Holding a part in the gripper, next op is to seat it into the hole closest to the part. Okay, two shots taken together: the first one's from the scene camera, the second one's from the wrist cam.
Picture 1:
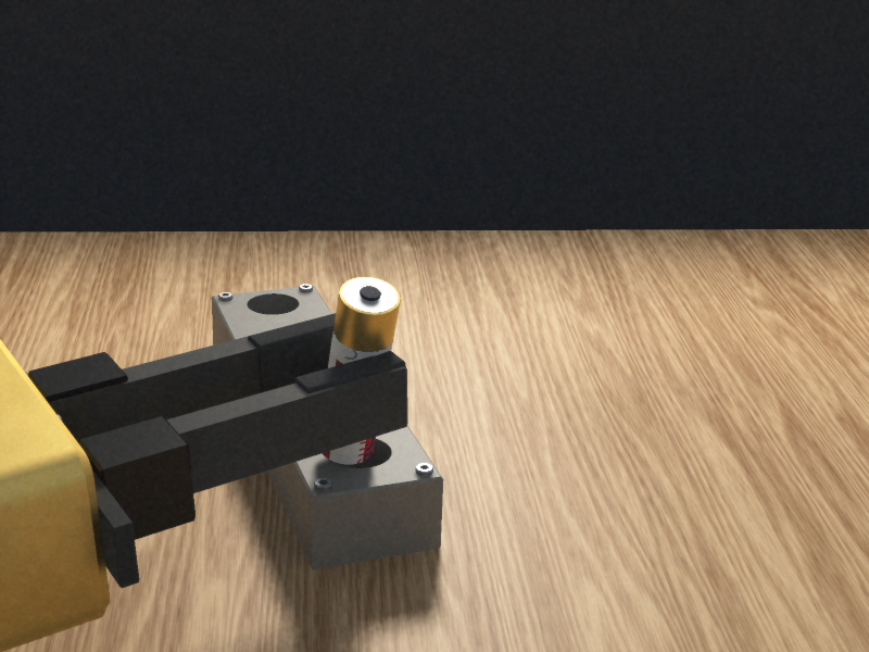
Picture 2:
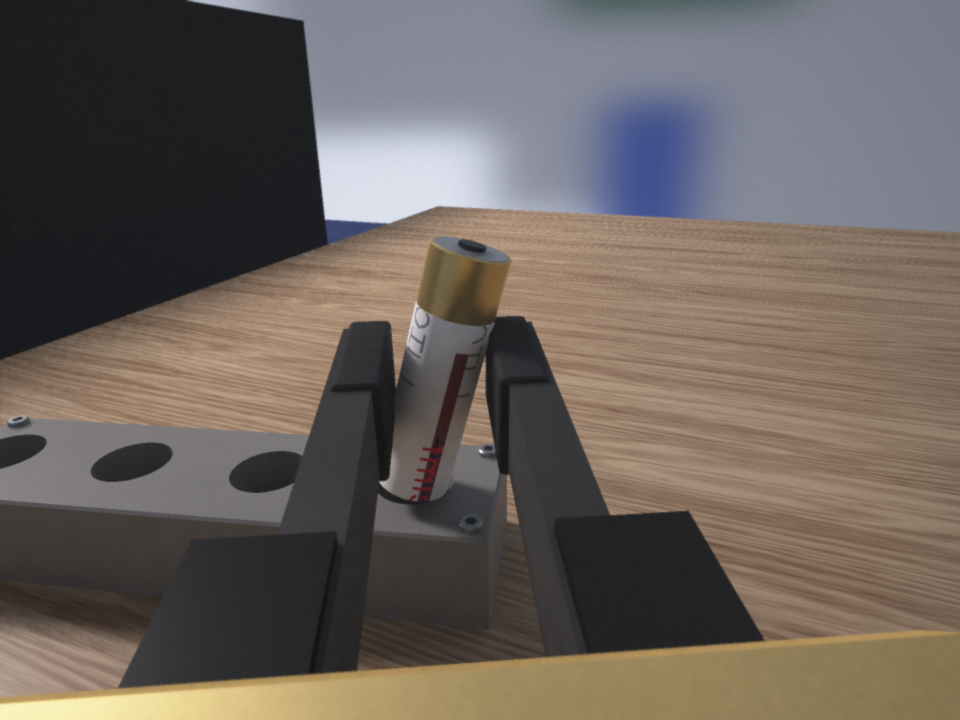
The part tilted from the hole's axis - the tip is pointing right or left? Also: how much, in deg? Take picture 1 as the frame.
Left, 7°
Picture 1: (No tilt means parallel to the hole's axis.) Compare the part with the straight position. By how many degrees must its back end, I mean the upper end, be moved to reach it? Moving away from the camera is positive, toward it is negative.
+14°
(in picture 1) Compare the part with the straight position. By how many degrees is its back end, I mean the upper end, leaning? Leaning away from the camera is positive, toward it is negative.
-14°
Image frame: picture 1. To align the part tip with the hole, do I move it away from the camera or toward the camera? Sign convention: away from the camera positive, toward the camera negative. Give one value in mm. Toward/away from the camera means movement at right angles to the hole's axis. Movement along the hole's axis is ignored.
2.7
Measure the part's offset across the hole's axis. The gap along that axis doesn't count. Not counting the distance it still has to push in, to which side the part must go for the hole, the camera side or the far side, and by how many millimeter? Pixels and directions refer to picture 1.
To the far side, 2.7 mm.
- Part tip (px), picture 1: [345, 445]
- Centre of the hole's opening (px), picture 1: [360, 451]
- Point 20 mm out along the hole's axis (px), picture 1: [360, 404]
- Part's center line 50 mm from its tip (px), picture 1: [362, 340]
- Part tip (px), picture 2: [412, 479]
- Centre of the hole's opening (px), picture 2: [414, 480]
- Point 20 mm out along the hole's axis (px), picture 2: [411, 422]
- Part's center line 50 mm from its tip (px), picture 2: [452, 322]
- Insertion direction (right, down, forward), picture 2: [0.01, 0.92, 0.39]
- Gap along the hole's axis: 4.4 mm
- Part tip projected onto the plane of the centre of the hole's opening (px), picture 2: [413, 492]
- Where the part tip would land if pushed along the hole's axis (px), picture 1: [345, 455]
